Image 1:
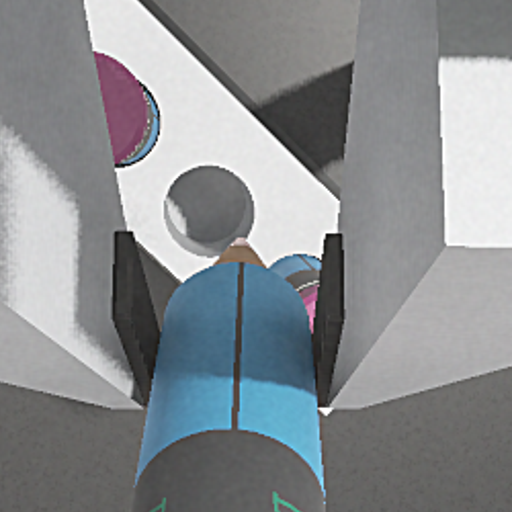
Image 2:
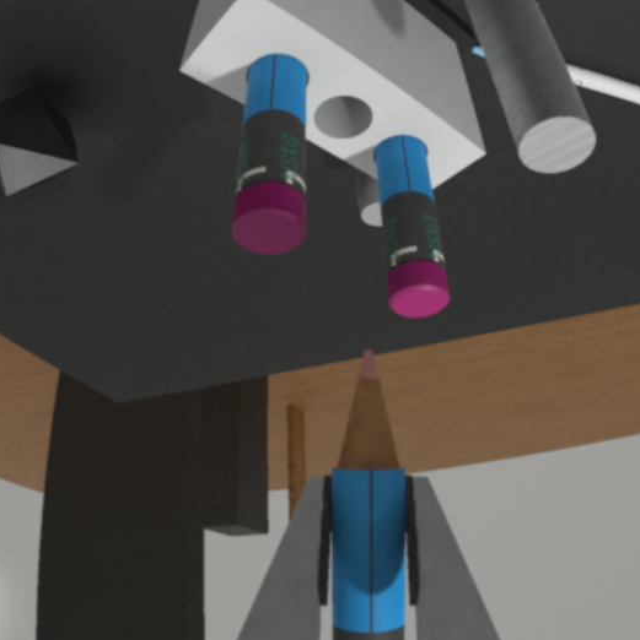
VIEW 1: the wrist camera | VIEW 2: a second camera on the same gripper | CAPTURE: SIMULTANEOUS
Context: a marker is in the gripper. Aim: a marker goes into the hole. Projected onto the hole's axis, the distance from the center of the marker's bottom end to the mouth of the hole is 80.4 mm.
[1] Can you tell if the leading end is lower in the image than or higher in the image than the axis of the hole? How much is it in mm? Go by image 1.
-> 0.2 mm lower

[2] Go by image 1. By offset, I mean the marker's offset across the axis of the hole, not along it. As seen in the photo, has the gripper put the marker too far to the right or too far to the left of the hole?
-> It has put it too far to the right.

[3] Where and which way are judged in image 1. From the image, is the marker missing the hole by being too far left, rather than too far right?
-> No

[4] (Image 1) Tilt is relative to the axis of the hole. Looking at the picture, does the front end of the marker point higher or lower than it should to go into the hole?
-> higher

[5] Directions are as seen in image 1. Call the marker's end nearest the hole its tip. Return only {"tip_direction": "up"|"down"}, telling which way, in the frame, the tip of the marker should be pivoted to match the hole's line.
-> {"tip_direction": "down"}

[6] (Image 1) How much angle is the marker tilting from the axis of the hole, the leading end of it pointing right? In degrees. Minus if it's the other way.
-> 3.6

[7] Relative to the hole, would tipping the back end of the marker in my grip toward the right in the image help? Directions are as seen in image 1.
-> Yes
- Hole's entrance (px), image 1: x=209, y=211
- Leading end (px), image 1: x=240, y=243
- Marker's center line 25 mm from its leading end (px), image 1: x=237, y=321
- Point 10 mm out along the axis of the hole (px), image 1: x=210, y=214
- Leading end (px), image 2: x=368, y=350
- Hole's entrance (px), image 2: x=343, y=117
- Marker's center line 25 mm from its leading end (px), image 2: x=368, y=457
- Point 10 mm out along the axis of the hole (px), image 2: x=344, y=139
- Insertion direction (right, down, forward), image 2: [-0.06, -0.89, 0.45]
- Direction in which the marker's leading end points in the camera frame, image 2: [0.00, -0.99, 0.17]
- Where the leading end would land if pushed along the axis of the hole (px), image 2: x=352, y=117
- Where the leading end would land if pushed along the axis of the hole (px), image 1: x=224, y=212

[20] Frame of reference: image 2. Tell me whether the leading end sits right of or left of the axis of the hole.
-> Right

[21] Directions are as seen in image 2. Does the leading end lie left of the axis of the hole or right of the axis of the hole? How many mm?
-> 2.9 mm right
